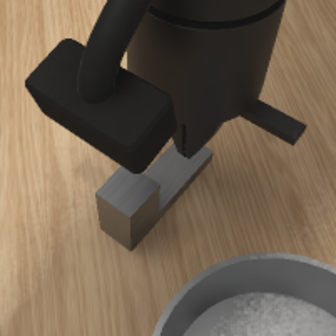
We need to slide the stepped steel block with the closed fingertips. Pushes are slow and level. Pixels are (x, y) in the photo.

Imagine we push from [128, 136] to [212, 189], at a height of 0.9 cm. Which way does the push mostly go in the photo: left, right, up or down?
right

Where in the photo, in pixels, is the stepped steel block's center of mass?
[144, 195]

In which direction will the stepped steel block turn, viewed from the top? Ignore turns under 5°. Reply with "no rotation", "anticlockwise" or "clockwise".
clockwise
